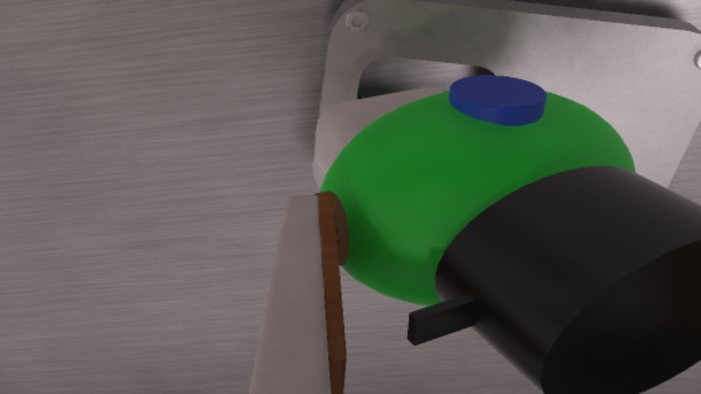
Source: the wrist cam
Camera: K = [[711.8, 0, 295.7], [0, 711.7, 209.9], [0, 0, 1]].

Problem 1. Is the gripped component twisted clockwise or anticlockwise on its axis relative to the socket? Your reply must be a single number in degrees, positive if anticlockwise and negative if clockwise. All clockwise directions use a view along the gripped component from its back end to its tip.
+5
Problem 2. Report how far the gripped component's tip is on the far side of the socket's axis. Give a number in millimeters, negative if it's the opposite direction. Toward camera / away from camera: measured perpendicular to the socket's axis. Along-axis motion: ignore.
-6.4
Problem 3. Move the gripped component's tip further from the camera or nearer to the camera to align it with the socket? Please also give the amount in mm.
Further, 6.4 mm
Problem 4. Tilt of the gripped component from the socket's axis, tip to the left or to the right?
Left
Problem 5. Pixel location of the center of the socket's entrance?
(427, 93)
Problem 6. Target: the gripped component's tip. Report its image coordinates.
(380, 128)
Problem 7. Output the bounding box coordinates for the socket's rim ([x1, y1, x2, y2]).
[357, 56, 499, 128]
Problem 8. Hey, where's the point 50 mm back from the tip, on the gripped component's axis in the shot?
(556, 245)
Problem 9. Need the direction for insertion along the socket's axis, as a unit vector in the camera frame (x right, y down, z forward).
[0.04, -0.58, 0.81]
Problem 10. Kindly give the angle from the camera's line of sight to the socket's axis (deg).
27°
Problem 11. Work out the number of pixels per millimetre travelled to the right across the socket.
4.4
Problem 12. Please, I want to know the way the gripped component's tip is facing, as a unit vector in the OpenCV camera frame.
[-0.43, -0.44, 0.79]
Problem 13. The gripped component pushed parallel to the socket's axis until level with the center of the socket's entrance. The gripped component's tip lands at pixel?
(374, 78)
